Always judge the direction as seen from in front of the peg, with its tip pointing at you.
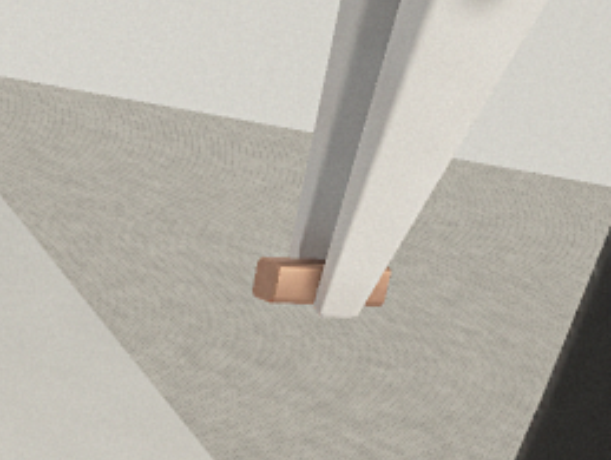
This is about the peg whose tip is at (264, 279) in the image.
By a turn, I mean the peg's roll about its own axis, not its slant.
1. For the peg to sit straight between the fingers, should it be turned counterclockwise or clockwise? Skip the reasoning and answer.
Clockwise

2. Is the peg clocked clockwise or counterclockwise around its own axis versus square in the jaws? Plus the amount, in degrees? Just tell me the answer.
14 degrees counterclockwise
